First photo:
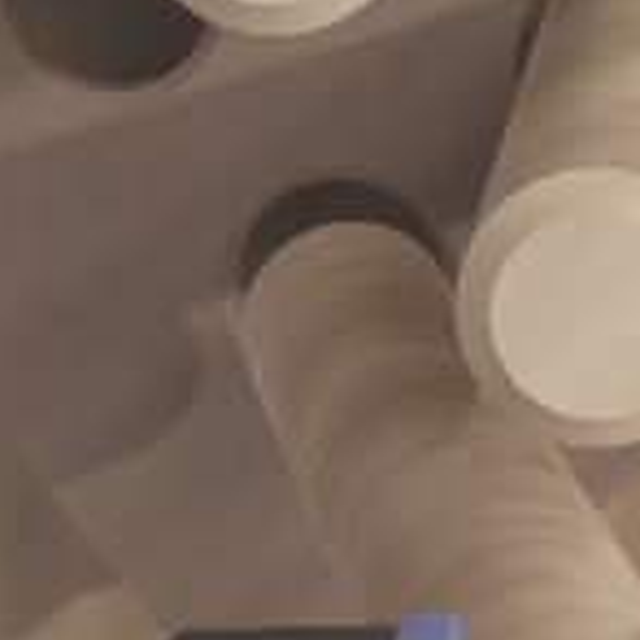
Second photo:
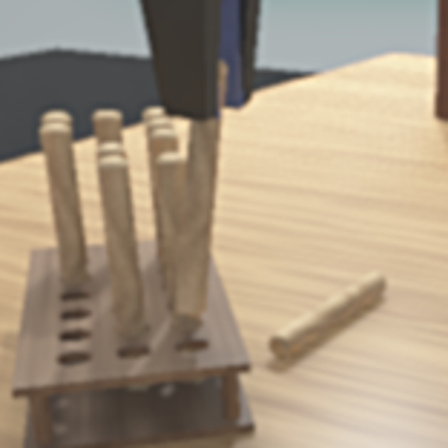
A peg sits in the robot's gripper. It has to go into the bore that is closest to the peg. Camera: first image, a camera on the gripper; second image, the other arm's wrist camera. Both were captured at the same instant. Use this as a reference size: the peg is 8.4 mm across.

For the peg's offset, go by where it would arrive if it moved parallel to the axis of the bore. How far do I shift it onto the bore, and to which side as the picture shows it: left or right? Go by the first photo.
1.1 mm to the left

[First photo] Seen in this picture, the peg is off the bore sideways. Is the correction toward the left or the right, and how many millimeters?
Toward the left, 1.1 mm

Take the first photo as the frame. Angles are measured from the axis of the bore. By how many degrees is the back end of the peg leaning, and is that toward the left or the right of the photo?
13°, toward the right.

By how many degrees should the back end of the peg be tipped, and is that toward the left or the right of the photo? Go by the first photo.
13°, toward the left.

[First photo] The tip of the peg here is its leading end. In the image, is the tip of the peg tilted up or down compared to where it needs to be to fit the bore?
up
